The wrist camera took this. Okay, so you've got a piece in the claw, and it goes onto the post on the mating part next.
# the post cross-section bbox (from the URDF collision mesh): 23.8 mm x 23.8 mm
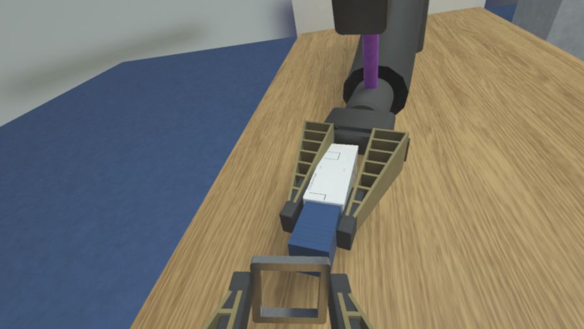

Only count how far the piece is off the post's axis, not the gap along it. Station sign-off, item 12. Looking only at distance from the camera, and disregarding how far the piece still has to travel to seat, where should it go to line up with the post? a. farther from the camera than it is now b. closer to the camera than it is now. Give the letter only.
b
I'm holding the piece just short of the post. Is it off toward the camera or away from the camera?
It's off away from the camera.
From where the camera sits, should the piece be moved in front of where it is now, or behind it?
in front
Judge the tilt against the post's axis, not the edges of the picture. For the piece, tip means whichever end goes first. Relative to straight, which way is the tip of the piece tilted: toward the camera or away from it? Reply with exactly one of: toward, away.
away
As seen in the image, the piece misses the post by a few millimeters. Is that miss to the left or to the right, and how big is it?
To the left, 5.5 mm
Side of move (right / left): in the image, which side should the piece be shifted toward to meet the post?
Right
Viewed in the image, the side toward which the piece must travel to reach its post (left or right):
Right
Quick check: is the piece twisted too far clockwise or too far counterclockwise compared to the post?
clockwise
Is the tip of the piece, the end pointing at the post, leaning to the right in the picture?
No
